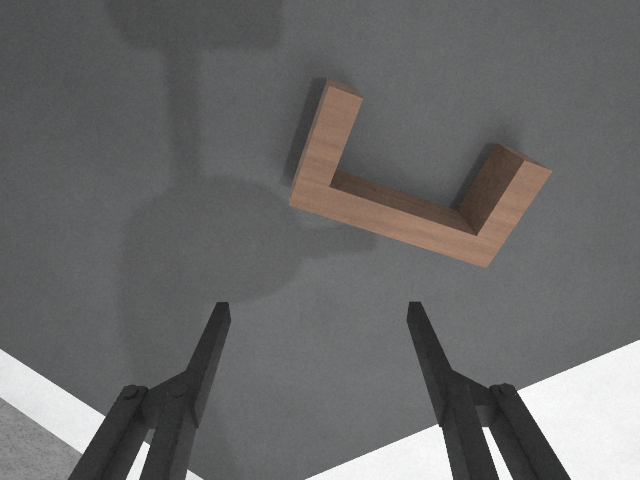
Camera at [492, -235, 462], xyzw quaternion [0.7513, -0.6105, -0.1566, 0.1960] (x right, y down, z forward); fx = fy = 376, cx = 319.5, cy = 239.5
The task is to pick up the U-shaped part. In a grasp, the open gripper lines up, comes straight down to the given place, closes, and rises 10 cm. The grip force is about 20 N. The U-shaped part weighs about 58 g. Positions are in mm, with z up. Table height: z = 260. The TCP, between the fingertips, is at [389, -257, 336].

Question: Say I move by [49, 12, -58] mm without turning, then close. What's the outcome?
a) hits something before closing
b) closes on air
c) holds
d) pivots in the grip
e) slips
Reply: c
